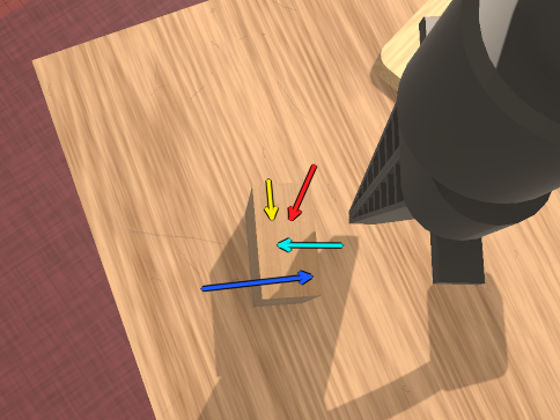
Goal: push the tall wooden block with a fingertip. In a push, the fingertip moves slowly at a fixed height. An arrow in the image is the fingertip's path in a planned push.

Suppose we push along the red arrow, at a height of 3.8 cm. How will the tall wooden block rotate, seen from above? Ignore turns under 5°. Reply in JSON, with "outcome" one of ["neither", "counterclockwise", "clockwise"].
{"outcome": "neither"}
